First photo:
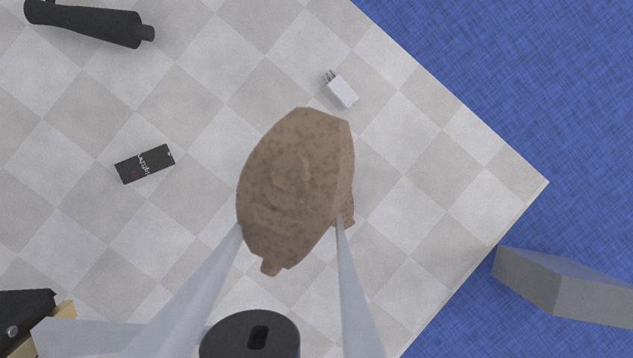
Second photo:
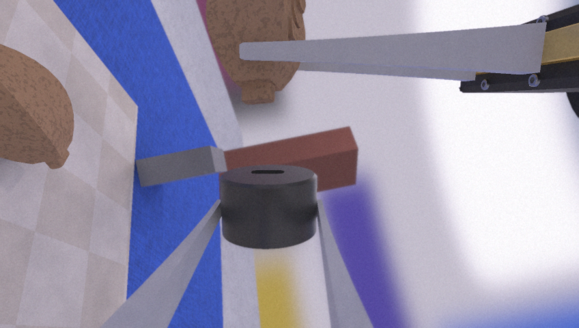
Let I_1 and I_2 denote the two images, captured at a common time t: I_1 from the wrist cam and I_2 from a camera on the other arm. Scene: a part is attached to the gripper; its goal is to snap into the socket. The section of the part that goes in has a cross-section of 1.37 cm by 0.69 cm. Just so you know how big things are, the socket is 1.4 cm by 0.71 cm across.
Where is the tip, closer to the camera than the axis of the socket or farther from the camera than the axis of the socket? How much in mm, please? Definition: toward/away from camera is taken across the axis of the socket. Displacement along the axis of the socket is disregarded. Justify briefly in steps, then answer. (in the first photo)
The first photo: tip at (272, 267), socket at (258, 337)
The second photo: tip at (258, 101), socket at (267, 171)
Let g be the gap along the axis, d the offset away from the first photo's camera, and s the offset to the right in the first photo
s ≈ 6.7 mm
In the first photo it looks 24.3 mm out along the axis: 0.77 g + 0.63 d - 0.02 s = 24.3
In the second photo it looks -3.6 mm across the axis (right is positive): -1.0 d - 0.09 s = -3.6
Solving: g = 29.3 mm, d = 3.0 mm
So: farther, 3.0 mm
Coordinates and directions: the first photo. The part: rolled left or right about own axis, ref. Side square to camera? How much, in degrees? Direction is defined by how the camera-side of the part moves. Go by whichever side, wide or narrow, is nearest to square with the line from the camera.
left, 14 degrees
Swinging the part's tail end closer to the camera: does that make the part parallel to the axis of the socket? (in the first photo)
no
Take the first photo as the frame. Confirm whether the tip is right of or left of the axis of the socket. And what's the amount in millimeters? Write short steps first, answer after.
Tip at (272, 267), socket at (258, 337)
Gap along the axis ≈ 29.1 mm
Pushed straight in, it lands at (274, 330)
Its miss has a component of 16.6 px right
Scale that way ≈ 2.49 px/mm
Offset = 16.6 / 2.49 = 6.7 mm
So: right, 6.7 mm
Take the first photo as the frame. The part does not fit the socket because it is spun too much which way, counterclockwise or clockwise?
clockwise
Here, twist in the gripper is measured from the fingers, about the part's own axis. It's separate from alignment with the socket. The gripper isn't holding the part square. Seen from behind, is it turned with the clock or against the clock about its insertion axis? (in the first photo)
It's turned with the clock.
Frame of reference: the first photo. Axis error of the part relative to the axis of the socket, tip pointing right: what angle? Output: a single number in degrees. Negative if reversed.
-17
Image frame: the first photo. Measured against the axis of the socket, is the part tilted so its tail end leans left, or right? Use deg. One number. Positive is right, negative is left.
17
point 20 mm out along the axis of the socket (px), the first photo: (256, 293)
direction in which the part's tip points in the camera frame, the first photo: [-0.32, 0.91, 0.26]
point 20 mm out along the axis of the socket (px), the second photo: (266, 124)
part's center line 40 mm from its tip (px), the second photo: (259, 13)
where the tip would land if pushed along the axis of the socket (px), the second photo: (259, 169)
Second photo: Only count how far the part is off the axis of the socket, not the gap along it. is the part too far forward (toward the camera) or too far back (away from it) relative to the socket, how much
too far back, 6.4 mm
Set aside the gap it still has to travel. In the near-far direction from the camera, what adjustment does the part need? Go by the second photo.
Move it nearer the camera.
